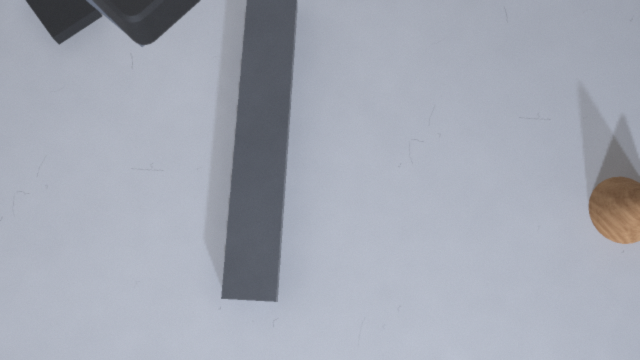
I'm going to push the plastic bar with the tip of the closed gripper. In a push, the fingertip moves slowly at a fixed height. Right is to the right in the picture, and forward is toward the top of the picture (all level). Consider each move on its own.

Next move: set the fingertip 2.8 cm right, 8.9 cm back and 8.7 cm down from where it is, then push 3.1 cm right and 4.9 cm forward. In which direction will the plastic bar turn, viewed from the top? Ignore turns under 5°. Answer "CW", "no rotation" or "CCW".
CCW

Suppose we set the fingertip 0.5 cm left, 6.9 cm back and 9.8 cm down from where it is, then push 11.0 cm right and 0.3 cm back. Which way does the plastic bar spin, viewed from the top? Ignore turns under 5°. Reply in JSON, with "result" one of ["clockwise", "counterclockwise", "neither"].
{"result": "counterclockwise"}

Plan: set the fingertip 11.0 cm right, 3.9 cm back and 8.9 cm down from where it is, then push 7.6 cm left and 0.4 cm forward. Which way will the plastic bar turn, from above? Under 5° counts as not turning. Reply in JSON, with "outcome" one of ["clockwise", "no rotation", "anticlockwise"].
{"outcome": "anticlockwise"}

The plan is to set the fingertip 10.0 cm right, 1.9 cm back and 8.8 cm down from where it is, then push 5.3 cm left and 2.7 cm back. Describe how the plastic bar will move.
It slides along with almost no turn.

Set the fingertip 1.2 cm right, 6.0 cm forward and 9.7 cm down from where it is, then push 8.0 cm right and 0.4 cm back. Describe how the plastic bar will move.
It slides, and turns clockwise by about 20° (seen from above).

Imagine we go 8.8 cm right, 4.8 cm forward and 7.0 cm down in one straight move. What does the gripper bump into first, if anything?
Nothing

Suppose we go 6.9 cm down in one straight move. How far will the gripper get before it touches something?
All the way

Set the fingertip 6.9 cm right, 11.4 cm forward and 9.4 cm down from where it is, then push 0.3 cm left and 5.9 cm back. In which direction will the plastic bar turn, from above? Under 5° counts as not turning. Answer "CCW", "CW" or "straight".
straight

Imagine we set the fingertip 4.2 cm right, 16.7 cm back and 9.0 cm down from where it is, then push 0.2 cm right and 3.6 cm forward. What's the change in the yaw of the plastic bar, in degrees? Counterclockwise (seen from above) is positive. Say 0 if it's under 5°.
0

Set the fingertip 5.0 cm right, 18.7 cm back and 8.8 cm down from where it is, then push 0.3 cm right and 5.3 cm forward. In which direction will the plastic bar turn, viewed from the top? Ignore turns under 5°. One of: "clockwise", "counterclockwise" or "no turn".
no turn

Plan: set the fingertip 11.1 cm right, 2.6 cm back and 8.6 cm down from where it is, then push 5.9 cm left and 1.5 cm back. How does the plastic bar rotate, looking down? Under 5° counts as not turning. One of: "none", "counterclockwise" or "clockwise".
none

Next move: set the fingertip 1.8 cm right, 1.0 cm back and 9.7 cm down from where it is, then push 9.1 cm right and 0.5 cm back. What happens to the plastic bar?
It slides, and turns clockwise by about 35° (seen from above).

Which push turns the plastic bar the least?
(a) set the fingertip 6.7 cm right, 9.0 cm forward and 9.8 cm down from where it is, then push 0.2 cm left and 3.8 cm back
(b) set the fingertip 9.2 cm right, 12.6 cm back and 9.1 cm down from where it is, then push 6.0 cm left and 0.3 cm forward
(a)
